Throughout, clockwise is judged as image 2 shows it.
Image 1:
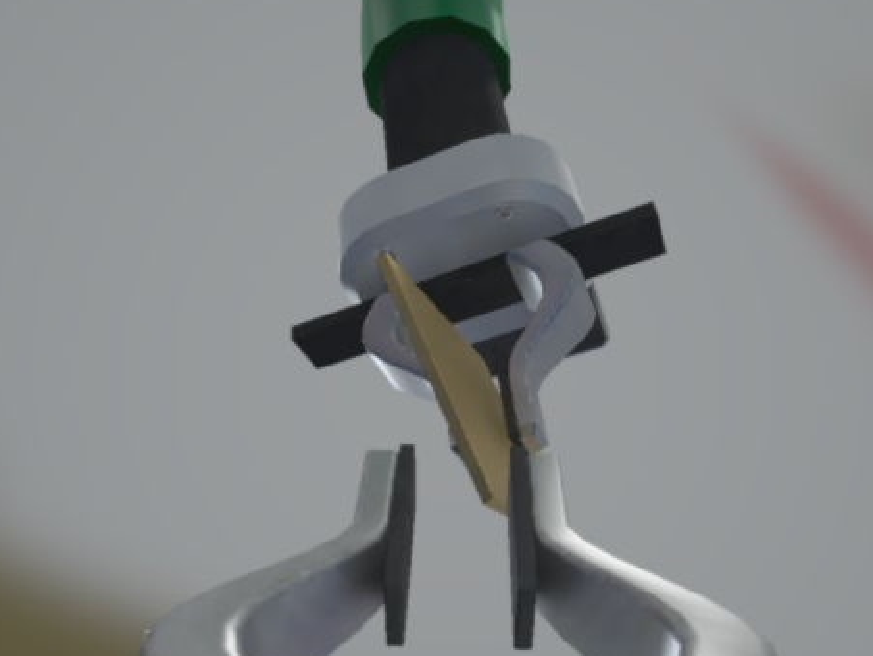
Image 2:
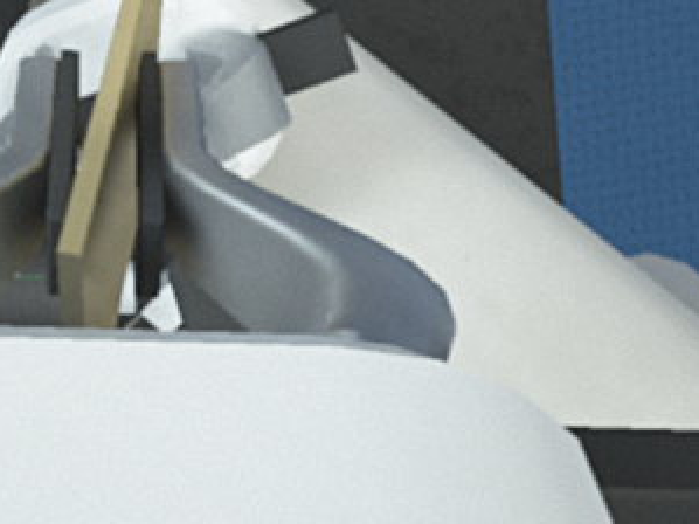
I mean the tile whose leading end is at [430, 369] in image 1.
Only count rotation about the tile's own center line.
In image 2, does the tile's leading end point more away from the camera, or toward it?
Away

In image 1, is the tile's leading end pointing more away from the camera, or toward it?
Toward

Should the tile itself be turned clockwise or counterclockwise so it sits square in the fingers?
Counterclockwise
